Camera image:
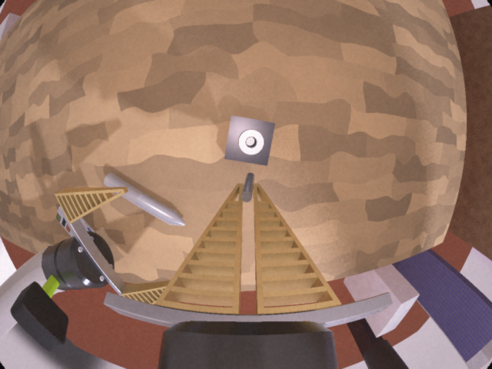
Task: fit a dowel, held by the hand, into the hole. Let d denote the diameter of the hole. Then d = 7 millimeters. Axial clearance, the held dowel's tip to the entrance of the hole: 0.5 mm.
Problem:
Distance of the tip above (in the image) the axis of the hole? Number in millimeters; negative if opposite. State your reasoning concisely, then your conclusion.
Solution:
Tip at (250, 176), hole at (251, 142)
Gap along the axis ≈ 0.5 mm
Pushed straight in, it lands at (250, 176)
Its miss has a component of 34.2 px toward the bottom of the picture
Scale that way ≈ 1.41 px/mm
Offset = 34.2 / 1.41 = 24.3 mm
=> -24.3

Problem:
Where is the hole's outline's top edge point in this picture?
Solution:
(251, 137)

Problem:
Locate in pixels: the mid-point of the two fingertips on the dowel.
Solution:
(248, 186)

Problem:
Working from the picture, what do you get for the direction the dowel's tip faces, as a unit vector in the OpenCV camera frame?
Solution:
[0.08, -0.32, 0.94]

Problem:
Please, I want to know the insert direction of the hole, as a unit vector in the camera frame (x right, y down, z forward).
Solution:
[-0.04, -0.28, 0.96]
